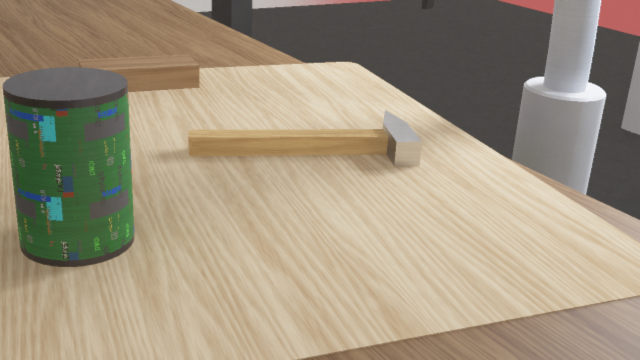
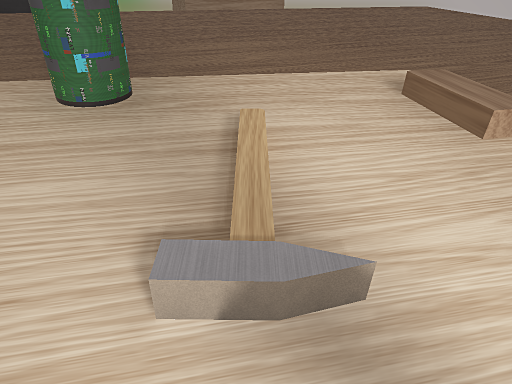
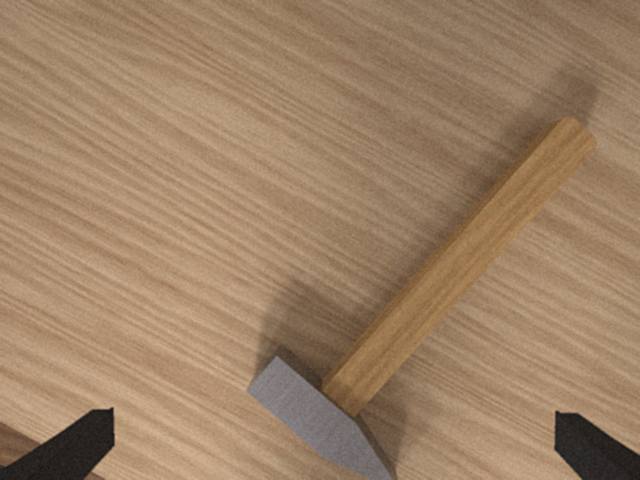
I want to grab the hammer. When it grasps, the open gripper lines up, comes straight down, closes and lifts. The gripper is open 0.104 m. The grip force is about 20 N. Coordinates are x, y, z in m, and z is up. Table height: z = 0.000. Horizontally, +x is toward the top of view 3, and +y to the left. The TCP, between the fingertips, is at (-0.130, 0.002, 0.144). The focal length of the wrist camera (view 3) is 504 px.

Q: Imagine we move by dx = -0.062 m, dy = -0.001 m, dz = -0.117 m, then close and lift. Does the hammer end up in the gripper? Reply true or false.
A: false

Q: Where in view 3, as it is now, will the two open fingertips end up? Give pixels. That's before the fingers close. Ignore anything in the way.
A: (224, 448) and (443, 450)

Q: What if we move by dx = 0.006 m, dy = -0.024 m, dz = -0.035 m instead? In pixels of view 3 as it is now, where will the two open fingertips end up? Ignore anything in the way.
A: (239, 358) and (582, 360)
